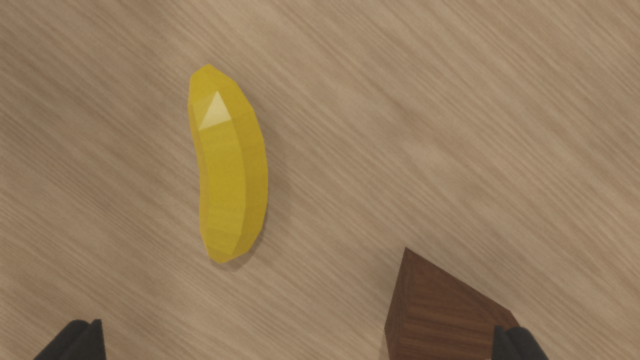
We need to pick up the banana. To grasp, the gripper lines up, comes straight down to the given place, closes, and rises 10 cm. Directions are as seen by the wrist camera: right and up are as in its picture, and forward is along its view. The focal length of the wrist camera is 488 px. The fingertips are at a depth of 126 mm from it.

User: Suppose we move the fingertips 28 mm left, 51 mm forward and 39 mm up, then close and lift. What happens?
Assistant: The fingers miss it, and close on air.
